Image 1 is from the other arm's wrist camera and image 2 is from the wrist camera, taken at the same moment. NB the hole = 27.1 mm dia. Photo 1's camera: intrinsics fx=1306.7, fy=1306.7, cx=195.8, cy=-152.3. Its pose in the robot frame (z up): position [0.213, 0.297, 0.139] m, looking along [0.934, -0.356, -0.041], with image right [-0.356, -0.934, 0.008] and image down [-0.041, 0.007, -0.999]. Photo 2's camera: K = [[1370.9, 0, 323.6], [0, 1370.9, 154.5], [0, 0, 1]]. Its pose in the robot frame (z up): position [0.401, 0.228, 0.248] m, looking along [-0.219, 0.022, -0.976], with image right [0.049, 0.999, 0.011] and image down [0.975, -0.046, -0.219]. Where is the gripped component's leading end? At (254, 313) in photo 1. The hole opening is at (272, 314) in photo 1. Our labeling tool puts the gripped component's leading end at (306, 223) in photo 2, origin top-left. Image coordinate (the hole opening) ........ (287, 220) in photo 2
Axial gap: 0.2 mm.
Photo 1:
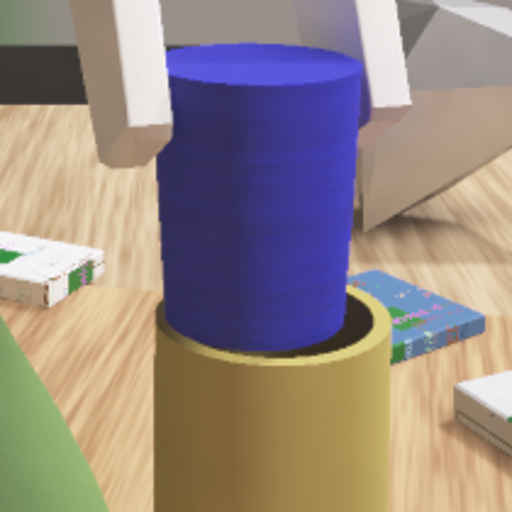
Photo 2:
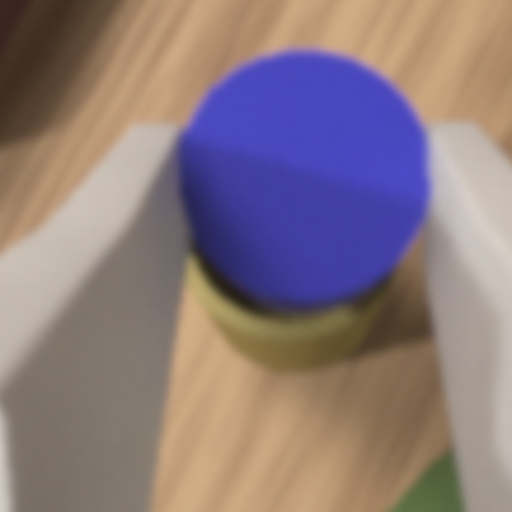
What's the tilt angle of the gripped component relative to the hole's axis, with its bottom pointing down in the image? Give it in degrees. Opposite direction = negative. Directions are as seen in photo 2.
0
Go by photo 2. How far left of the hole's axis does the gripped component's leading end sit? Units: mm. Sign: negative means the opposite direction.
-2
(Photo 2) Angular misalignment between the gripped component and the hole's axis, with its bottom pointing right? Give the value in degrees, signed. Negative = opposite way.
0
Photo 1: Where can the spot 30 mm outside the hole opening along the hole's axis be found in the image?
(274, 91)
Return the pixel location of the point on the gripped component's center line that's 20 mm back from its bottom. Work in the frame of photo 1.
(255, 164)
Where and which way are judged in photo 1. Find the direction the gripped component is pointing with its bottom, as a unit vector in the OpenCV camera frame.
[-0.01, 1.00, 0.03]
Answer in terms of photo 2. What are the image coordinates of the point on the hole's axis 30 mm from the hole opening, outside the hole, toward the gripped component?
(284, 173)
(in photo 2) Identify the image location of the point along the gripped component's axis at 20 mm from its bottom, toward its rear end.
(305, 195)
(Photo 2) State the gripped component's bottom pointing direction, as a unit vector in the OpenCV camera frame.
[-0.01, 0.21, 0.98]
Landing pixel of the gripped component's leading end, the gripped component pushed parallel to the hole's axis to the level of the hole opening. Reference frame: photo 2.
(306, 223)
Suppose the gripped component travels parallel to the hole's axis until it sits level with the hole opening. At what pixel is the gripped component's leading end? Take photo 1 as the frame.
(254, 315)
